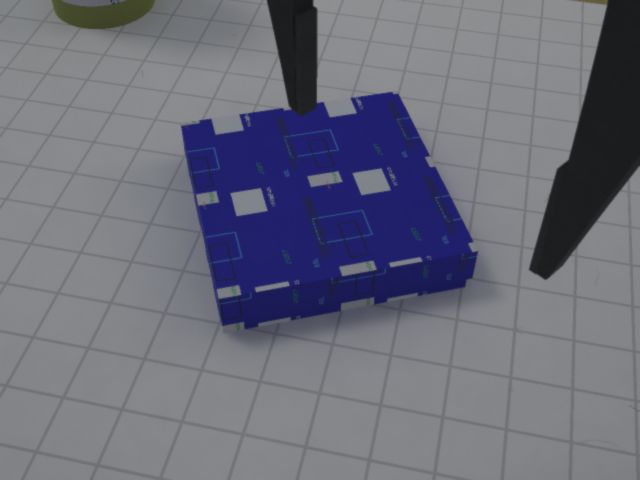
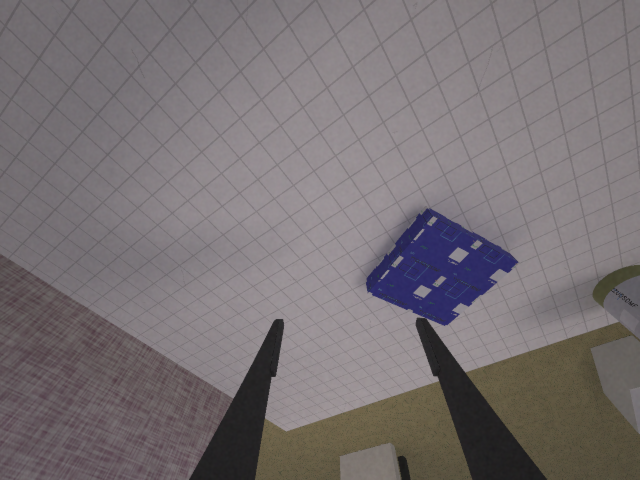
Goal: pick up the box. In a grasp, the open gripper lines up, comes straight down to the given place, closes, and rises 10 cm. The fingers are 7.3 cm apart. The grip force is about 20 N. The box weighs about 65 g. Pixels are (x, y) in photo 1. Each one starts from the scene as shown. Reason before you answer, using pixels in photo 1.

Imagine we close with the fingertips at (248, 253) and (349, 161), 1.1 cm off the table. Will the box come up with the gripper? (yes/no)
Way in: a finger hits the box at (347, 140).
Answer: no

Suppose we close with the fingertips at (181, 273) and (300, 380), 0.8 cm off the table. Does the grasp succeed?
Way in: clear.
The fingers overlap it by 1.4 cm from their tips.
They meet a corner or a slope.
That's too steep for friction to hold.
Answer: No.
